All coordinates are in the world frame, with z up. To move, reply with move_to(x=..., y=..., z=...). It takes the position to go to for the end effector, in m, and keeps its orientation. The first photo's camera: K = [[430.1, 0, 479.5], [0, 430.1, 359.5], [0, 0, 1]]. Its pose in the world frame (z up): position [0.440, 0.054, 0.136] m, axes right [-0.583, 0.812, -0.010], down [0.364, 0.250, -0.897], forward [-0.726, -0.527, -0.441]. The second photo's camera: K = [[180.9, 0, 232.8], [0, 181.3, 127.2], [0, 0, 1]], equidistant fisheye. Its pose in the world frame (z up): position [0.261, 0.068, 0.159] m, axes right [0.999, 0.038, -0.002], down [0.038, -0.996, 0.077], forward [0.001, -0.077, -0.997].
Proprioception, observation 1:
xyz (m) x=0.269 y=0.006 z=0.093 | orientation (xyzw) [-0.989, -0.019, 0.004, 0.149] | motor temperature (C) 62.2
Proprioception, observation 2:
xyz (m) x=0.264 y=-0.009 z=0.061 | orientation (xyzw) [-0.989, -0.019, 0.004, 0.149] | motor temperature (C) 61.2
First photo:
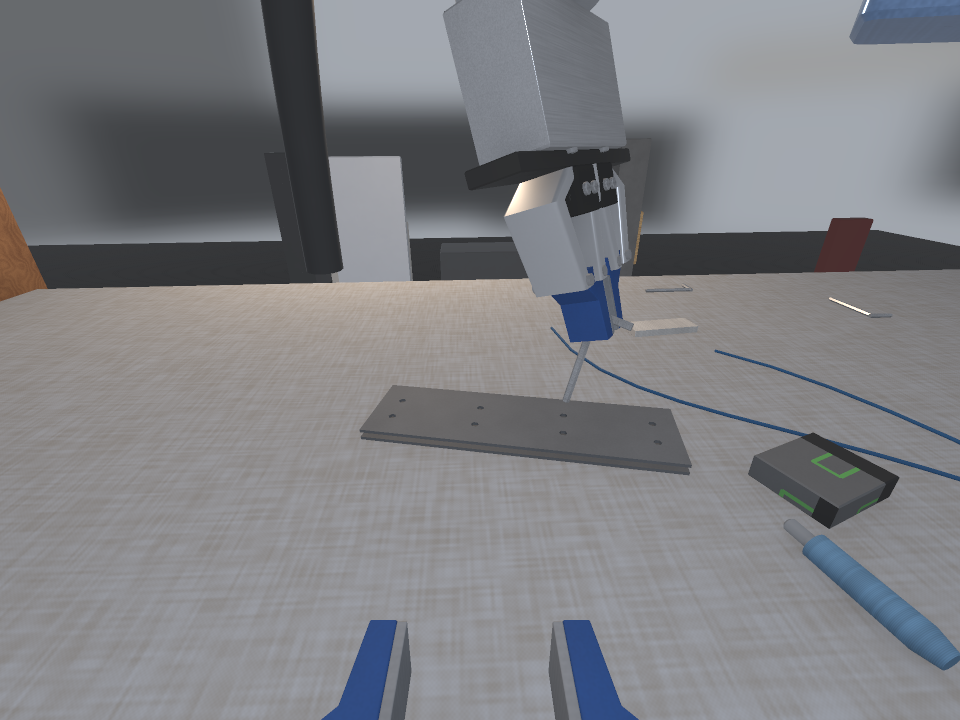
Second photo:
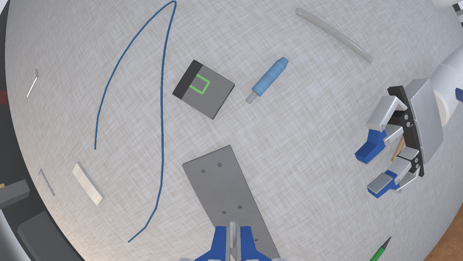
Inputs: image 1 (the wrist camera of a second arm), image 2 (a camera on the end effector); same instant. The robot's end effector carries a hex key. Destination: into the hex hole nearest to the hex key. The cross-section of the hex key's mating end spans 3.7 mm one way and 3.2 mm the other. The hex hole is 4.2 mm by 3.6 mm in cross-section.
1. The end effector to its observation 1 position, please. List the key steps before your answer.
Now at x=0.264 y=-0.009 z=0.061
Move by x=0.005 y=0.015 z=0.032
x: 0.264 + 0.005 = 0.269
y: -0.009 + 0.015 = 0.006
z: 0.061 + 0.032 = 0.093
Final answer: move_to(x=0.269, y=0.006, z=0.093)
